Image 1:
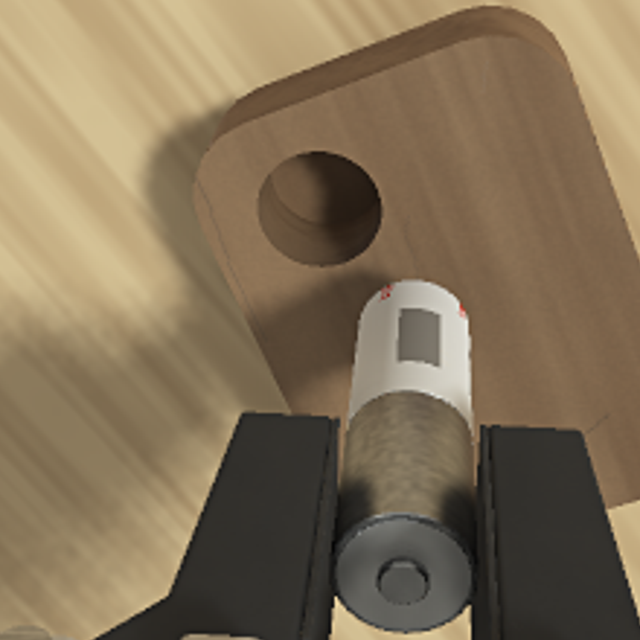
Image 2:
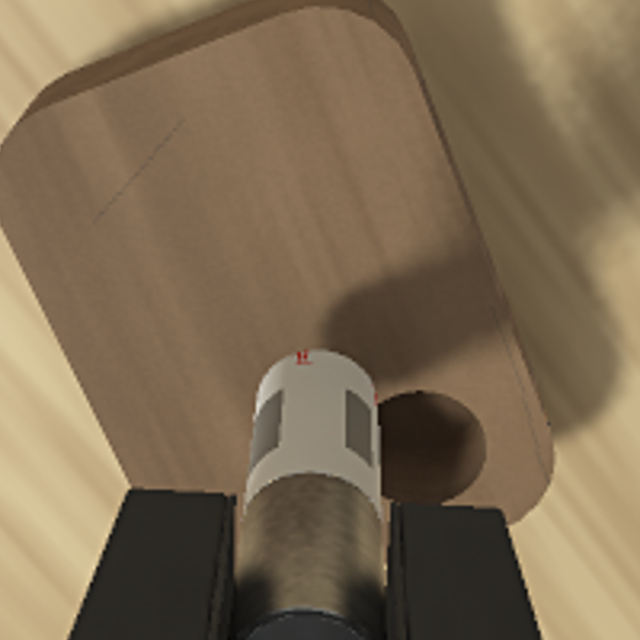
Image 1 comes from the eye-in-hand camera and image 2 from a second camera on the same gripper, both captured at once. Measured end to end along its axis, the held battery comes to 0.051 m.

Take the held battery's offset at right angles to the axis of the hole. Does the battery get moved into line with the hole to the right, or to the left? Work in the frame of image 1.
left

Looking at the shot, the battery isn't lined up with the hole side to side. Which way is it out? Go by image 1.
Right

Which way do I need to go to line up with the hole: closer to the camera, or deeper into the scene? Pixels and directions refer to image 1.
Closer to the camera.
